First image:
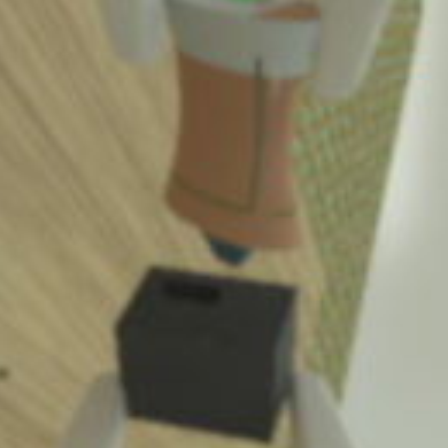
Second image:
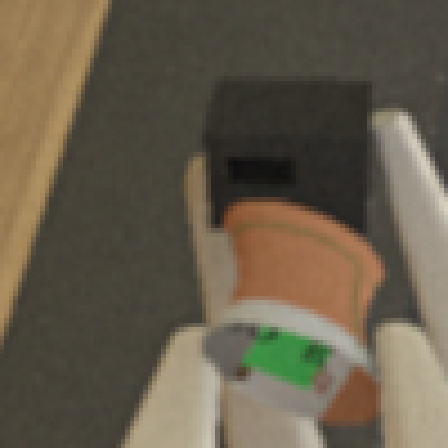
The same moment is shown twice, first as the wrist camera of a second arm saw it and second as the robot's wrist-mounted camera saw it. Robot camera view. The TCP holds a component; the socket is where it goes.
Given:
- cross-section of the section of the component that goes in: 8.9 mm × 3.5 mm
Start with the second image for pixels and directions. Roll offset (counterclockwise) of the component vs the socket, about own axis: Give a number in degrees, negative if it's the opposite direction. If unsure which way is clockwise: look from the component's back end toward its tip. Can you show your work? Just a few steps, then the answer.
Across its tip, its midline runs from (293, 216) to (319, 228)
Matched to the socket, that would run from (291, 222) to (320, 223)
So it's rolled about 27° clockwise
So: -27
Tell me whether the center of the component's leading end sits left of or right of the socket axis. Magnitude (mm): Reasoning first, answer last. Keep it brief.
Tip at (306, 222), socket at (260, 171)
Gap along the axis ≈ 9.0 mm
Pushed straight in, it lands at (309, 191)
Its miss has a component of 51.0 px right
Scale that way ≈ 6.62 px/mm
Offset = 51.0 / 6.62 = 7.7 mm
So: Right, 7.7 mm
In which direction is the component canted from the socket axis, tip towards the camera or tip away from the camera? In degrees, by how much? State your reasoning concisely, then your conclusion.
If it were straight, the component would be seen about 32° from end-on
It's seen about 30° from end-on
Its back end leans 32 - 30 = 2° towards the camera, so its tip points away from the camera
So: Away, 2°
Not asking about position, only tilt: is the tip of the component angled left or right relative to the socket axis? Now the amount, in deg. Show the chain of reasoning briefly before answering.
Tip at (306, 222)
30 mm back along its center line: (297, 344)
If it were straight, that would be at (291, 350)
The difference has a component of 4.5 px right
At about 8.0 px/mm, that's 4.5 / 8.0 = 0.6 mm
Its back end leans asin(0.6 / 30) = 1° that way, so its tip points left
So: Left, 1°
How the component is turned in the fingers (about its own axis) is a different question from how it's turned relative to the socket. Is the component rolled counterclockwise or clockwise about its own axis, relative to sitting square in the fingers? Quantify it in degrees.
Clockwise, 27°
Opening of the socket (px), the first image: (188, 291)
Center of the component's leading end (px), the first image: (228, 260)
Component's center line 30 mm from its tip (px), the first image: (236, 50)
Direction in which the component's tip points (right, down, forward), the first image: [-0.02, 0.77, 0.64]
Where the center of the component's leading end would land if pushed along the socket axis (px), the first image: (228, 310)
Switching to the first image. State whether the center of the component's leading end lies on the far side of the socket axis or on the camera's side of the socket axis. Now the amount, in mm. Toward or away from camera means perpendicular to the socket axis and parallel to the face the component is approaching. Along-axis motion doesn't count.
Camera's side, 5.2 mm
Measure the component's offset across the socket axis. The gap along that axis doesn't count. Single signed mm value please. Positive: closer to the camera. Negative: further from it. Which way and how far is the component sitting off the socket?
5.2
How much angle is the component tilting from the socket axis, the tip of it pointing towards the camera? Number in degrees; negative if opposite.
2
